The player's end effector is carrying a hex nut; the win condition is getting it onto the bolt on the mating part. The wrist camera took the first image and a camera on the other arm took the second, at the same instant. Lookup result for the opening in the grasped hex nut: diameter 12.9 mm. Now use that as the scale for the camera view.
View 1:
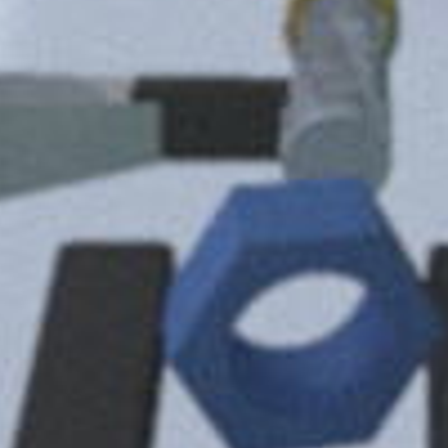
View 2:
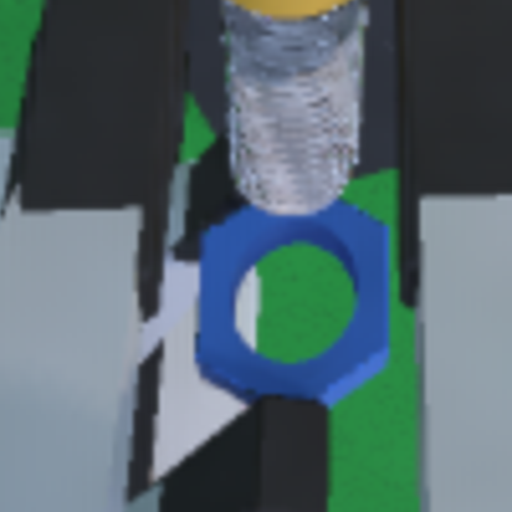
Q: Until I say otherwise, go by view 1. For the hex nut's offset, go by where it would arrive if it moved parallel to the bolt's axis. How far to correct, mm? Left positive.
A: -3 mm
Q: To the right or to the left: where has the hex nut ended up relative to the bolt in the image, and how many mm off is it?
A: To the left, 3 mm
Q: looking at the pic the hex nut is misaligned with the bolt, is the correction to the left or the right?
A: to the right
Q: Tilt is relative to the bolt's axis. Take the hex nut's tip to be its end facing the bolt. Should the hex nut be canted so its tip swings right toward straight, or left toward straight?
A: Right
